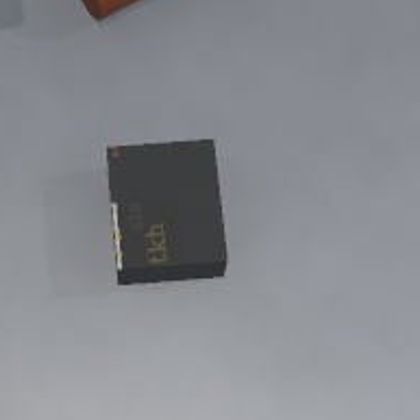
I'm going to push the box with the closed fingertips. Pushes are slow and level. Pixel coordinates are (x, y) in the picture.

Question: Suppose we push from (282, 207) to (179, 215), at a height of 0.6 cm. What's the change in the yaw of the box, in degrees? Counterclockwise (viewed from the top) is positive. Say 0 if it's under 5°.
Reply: 0
